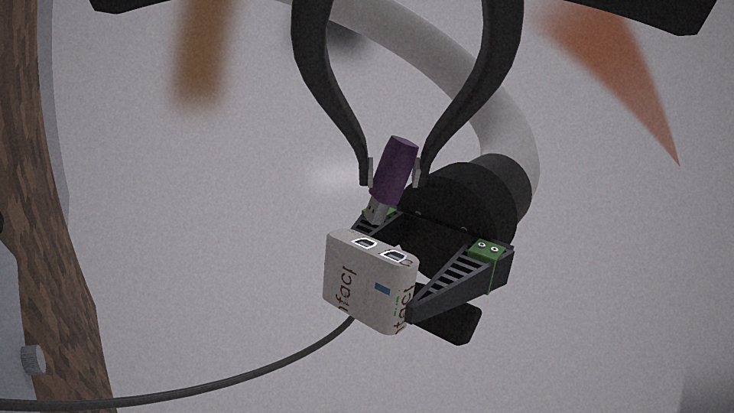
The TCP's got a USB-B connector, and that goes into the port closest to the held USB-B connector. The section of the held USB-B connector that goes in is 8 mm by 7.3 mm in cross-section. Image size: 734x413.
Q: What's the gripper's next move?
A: Tilt the USB-B connector's tail end 13° left and 4° farther from the camera, pivoting on its tip. Roll it 22° counterclockwise, as seen from its tail end. Shift the USB-B connector 2.7 mm left and 0.9 mm closer to the camera. Then guide it straight in.
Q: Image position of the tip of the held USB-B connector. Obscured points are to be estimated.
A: (373, 220)
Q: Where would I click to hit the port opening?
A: (365, 242)
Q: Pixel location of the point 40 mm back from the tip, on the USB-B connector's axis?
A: (404, 141)
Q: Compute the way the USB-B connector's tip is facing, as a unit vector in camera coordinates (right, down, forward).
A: [-0.33, 0.87, 0.36]
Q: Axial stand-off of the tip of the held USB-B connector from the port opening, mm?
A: 11.4 mm
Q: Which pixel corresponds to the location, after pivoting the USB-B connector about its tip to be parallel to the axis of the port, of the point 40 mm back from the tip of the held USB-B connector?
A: (384, 135)
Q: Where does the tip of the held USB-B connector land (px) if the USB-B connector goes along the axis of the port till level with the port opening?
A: (371, 242)
